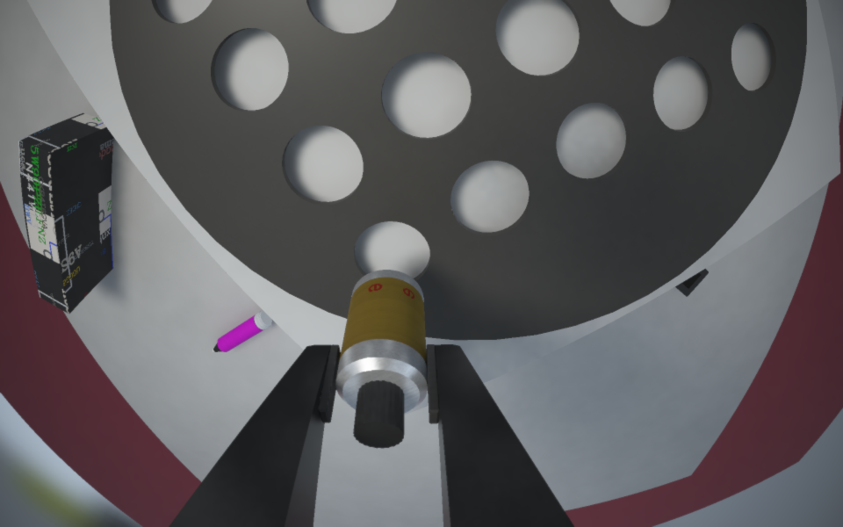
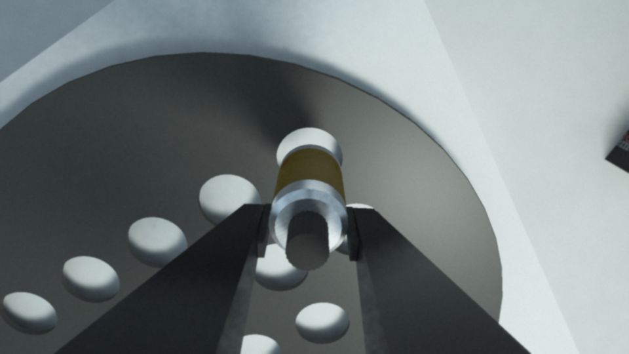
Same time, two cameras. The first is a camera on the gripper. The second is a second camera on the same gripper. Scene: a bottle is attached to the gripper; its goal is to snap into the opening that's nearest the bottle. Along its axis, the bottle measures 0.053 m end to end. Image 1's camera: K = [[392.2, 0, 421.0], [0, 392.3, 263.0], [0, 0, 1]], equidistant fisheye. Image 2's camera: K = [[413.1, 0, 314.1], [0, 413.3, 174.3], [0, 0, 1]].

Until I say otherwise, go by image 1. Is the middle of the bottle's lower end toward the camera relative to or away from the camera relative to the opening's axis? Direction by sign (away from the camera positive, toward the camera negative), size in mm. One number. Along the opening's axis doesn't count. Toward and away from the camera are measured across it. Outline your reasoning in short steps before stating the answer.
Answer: Image 1: leading end at (387, 295), opening at (391, 256)
Image 2: leading end at (310, 171), opening at (309, 159)
Let g be the gap along the axis, d the offset away from image 1's camera, and s the offset to the right in image 1
s ≈ 0.2 mm
In image 1 it looks 13.0 mm out along the axis: 0.51 g + 0.86 d = 13.0
In image 2 it looks 4.5 mm out along the axis: 0.38 g - 0.91 d - 0.16 s = 4.5
Solving: g = 19.9 mm, d = 3.3 mm
Answer: +3.3

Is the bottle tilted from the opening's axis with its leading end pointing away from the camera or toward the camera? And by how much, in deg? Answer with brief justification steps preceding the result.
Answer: Leading end at (387, 295)
50 mm back along its center line: (379, 425)
If it were straight, that would be at (374, 424)
The difference has a component of 1.0 px away from the camera
At about 2.41 px/mm, that's 1.0 / 2.41 = 0.4 mm
Its rear end leans asin(0.4 / 50) = 0° that way
Answer: 0°
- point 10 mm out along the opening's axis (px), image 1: (390, 271)
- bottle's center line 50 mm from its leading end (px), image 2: (307, 246)
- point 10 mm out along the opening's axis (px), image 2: (309, 168)
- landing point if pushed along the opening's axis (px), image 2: (310, 152)
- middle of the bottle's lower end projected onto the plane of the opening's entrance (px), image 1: (391, 263)

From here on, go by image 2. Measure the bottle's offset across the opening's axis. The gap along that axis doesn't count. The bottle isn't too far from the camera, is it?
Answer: No, it isn't.

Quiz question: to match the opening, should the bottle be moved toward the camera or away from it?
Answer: Away from it
